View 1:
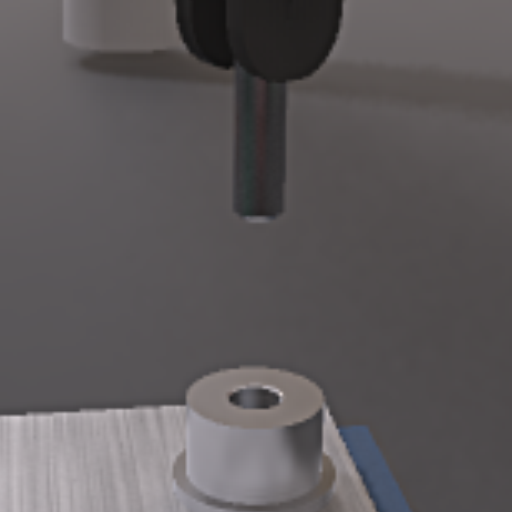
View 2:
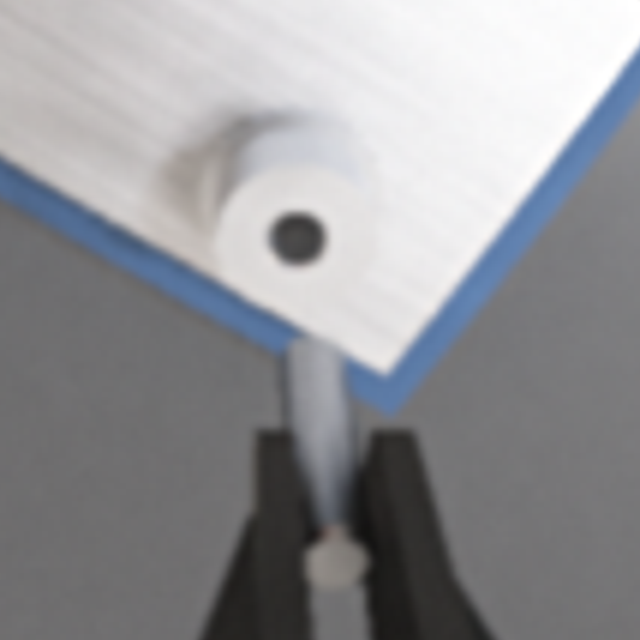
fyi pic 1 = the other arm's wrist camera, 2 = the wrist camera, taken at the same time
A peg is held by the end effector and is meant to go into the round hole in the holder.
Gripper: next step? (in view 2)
It's lined up and straight, so push it straight in.

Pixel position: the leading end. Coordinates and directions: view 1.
(258, 215)

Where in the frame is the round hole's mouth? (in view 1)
(255, 396)

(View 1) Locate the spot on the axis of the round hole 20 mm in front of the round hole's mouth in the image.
(257, 262)

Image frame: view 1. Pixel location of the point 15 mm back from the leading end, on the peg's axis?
(260, 106)

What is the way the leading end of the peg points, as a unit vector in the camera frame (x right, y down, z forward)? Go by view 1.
[-0.01, 0.96, 0.28]

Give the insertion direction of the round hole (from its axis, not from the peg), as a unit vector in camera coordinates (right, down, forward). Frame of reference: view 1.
[-0.01, 0.96, 0.28]

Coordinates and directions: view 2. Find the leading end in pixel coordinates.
(311, 359)

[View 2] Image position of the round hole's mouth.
(297, 240)

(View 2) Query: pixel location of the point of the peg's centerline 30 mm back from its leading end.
(333, 549)

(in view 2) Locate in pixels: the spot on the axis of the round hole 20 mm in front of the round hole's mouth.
(307, 326)

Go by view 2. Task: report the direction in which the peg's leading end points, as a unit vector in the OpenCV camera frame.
[0.05, -0.33, 0.94]

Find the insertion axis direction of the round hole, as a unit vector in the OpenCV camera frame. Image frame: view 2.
[0.05, -0.33, 0.94]

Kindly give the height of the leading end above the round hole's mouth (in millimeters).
26.7 mm

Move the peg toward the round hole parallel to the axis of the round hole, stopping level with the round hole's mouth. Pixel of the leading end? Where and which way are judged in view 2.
(297, 240)

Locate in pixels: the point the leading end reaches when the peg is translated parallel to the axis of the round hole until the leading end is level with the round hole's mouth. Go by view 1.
(255, 396)
